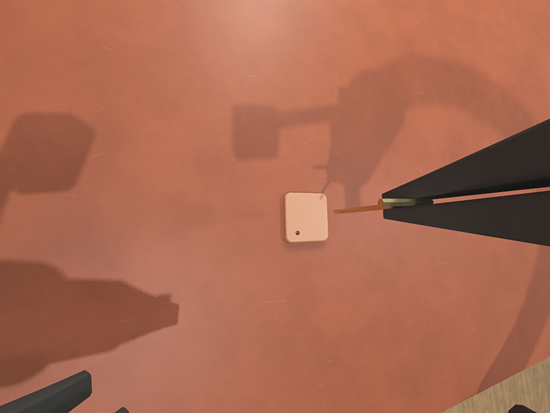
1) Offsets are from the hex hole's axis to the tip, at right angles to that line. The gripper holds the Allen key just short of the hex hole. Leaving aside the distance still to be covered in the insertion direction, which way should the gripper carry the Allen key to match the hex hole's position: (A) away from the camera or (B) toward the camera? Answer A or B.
B

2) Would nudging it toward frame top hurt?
Yes

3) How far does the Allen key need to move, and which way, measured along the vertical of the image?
16.3 mm toward the bottom

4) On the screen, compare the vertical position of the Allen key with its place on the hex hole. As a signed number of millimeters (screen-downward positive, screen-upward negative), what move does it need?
+16.3 mm
